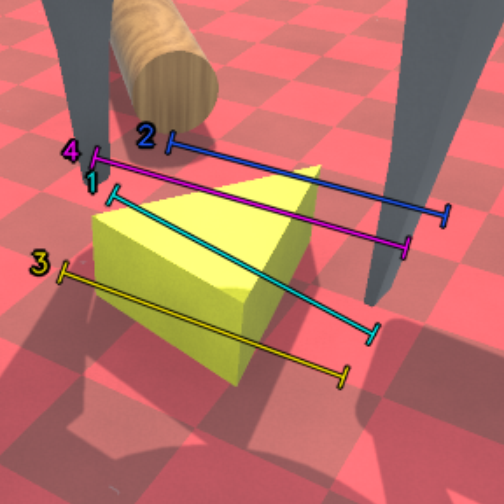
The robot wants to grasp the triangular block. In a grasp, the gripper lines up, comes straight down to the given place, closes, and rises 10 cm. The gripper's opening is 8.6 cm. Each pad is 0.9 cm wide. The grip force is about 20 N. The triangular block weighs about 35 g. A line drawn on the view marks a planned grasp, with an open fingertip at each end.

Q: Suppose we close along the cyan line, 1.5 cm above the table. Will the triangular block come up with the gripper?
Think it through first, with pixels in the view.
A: Open fingertips: (112, 195) and (373, 334)
Way in: clear.
The fingers overlap it by 1.0 cm from their tips.
Width at the pads: 3.5 cm
Once gripped, the pads press on it about 20° from head-on.
Weight: about 35 g
Center of mass: (218, 263), 0.1 cm horizontally from the middle of where it's gripped
The pads can hold that.
Answer: Yes.
